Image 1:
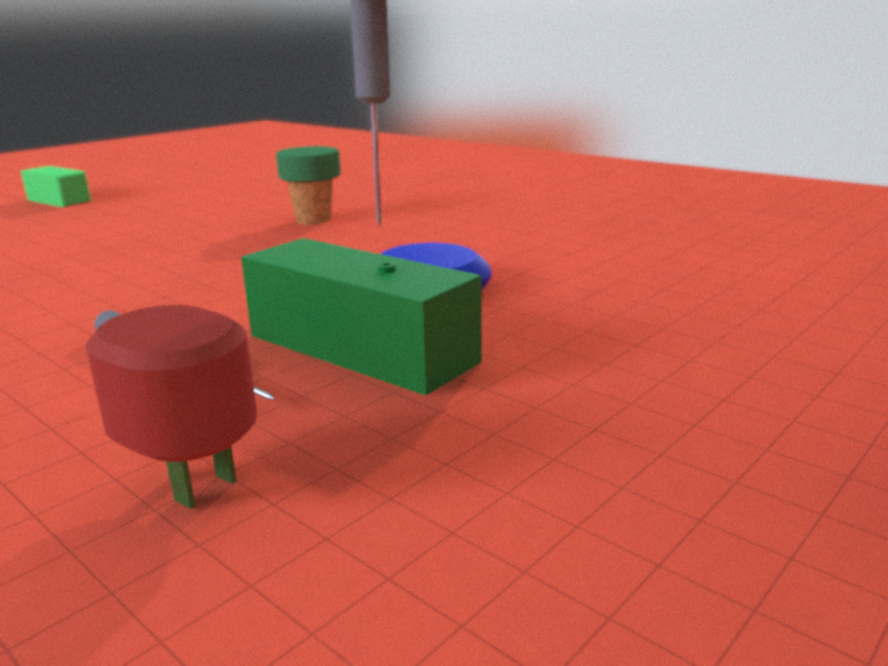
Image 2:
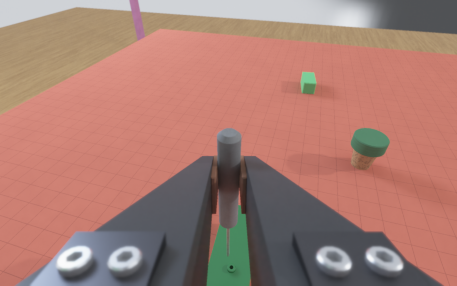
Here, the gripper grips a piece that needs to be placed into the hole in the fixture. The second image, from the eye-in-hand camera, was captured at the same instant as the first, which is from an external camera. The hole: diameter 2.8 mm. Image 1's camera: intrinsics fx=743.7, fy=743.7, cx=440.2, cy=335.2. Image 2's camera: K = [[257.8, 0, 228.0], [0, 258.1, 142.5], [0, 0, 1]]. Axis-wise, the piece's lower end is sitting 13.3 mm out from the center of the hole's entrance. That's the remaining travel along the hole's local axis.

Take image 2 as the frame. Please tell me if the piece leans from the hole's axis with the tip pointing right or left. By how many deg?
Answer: 0°
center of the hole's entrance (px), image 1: (386, 264)
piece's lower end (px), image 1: (379, 226)
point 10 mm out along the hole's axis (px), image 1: (385, 235)
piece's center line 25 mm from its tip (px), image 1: (375, 147)
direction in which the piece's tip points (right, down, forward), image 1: [0.02, 0.92, 0.38]
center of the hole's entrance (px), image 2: (231, 267)
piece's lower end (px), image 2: (227, 256)
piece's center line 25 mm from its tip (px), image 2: (228, 235)
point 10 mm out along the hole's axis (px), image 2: (231, 259)
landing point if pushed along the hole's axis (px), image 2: (227, 266)
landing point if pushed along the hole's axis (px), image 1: (381, 266)
